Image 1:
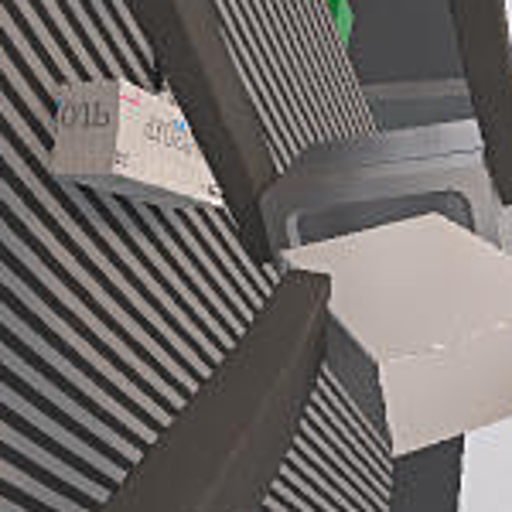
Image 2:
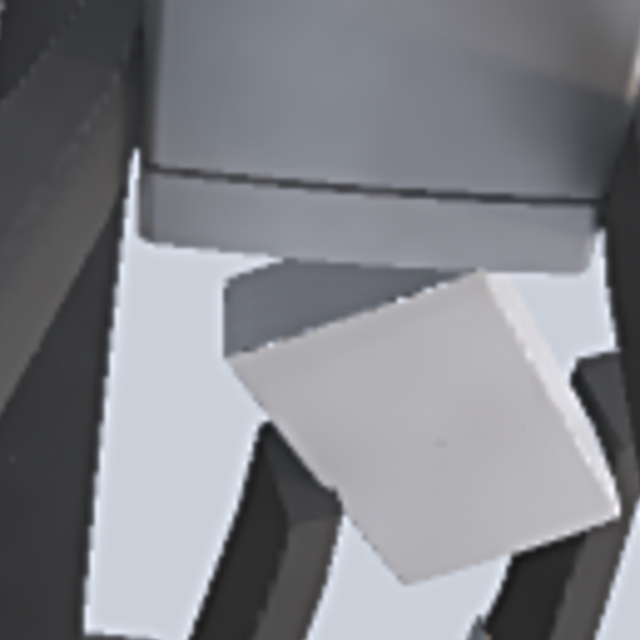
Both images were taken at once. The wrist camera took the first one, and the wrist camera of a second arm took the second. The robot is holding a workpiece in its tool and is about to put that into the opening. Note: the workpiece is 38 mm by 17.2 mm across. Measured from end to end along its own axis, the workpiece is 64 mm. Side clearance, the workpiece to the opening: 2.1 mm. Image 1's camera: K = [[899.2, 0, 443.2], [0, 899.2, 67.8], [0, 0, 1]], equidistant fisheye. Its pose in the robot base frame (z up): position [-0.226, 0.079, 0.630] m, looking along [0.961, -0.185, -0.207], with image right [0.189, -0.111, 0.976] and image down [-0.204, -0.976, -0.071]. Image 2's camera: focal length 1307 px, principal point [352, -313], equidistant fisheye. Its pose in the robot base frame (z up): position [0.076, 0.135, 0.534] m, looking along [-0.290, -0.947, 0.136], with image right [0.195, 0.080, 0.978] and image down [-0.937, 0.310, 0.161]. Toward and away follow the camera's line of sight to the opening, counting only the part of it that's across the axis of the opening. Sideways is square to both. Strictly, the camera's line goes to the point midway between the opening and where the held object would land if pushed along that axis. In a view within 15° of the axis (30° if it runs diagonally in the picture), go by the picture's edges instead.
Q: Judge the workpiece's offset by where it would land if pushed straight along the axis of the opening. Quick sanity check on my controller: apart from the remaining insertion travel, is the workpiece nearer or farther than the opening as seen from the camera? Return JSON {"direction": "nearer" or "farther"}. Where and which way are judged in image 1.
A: {"direction": "nearer"}
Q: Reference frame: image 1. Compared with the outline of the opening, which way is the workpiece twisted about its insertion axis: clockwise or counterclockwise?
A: It's twisted clockwise.
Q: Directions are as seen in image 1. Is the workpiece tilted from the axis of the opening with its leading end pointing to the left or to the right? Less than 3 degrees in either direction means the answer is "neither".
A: left
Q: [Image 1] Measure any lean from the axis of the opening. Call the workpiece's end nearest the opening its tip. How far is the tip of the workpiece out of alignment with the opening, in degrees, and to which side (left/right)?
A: 25 degrees, left
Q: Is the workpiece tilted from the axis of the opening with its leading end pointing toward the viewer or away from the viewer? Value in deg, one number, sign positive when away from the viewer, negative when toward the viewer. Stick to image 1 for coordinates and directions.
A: 19
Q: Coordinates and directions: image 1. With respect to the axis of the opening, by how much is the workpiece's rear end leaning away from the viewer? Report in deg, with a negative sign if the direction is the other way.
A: -19
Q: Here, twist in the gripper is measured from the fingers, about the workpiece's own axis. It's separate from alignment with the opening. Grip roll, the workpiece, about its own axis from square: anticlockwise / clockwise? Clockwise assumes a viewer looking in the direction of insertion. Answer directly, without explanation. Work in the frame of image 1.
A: anticlockwise
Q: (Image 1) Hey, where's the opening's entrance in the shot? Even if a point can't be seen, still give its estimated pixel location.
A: [383, 248]
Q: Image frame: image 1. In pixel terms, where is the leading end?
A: [365, 267]
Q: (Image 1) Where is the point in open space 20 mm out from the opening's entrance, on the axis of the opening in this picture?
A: [367, 283]
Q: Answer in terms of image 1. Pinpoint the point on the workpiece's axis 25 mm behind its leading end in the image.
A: [406, 302]
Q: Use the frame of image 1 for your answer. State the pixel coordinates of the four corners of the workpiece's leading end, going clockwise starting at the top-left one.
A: [277, 251], [437, 211], [447, 280], [292, 323]
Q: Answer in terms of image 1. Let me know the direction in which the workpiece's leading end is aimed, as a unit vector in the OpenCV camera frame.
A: [-0.40, -0.08, 0.91]
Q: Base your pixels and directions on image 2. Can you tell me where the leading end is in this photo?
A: [345, 275]
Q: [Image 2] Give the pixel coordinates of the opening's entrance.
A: [363, 174]
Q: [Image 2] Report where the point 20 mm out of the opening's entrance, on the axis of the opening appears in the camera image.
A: [346, 280]
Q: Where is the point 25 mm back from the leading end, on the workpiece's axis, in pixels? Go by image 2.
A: [414, 382]
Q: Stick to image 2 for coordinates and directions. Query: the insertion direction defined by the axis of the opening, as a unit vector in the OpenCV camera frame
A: [0.11, -0.95, -0.30]
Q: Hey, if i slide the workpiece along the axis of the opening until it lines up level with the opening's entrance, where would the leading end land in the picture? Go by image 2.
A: [360, 185]
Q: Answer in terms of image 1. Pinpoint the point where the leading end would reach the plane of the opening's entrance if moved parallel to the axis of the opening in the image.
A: [378, 239]
